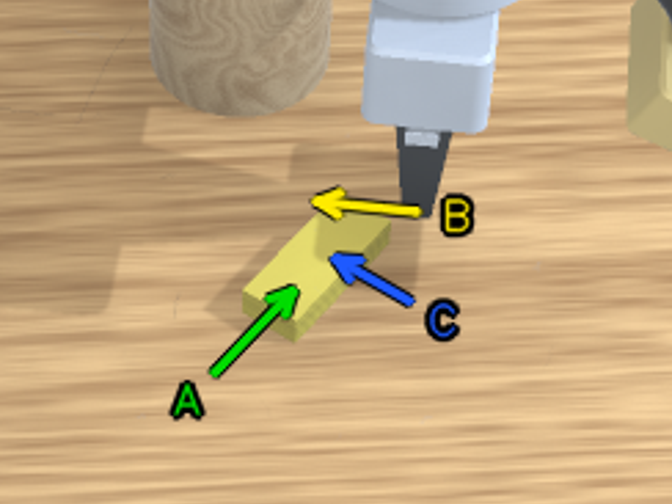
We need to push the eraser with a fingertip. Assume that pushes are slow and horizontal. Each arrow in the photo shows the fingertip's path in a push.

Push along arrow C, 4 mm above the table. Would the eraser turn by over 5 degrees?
Yes
